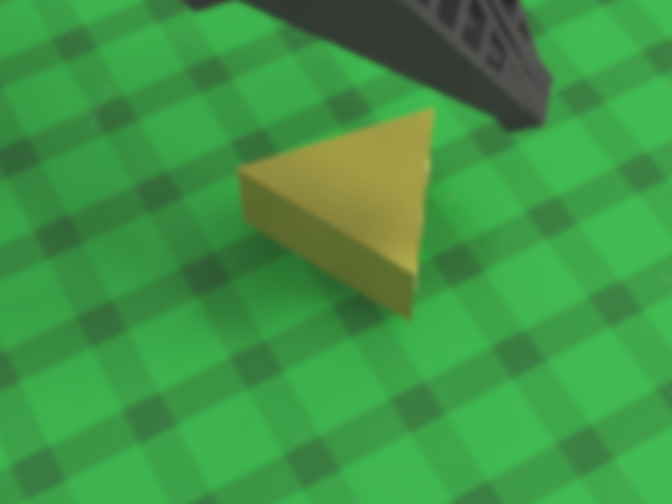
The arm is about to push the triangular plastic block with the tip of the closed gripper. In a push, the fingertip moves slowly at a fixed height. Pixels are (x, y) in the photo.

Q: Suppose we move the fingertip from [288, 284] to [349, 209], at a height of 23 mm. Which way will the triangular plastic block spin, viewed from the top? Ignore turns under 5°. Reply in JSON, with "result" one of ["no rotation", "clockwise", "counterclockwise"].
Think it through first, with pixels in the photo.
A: In the photo, it goes mostly up.
The center of mass is at [361, 208]. Projected to the push's height, it's at [361, 192].
The push's line passes through the center of mass.
Pushing up, through the center of mass, slides it with almost no turn.
Answer: {"result": "no rotation"}
